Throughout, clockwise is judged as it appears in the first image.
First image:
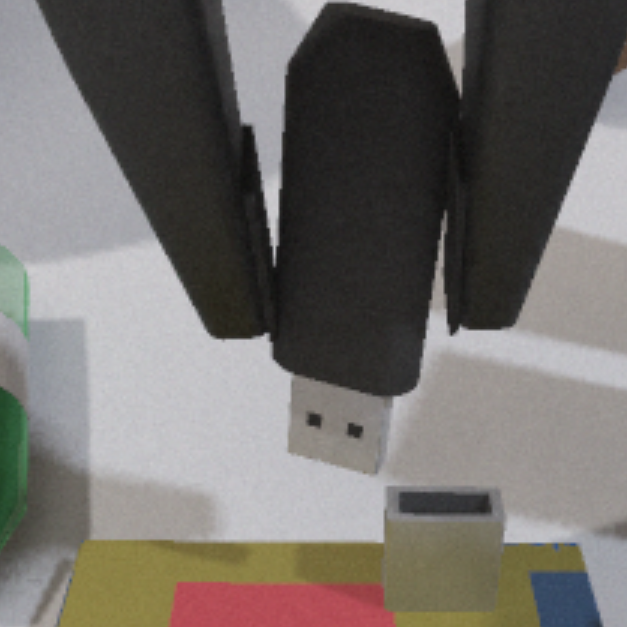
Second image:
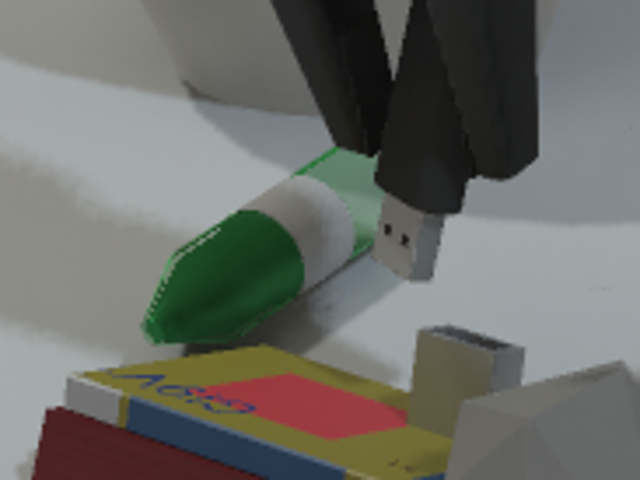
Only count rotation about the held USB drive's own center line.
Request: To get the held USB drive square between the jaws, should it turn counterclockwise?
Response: Yes
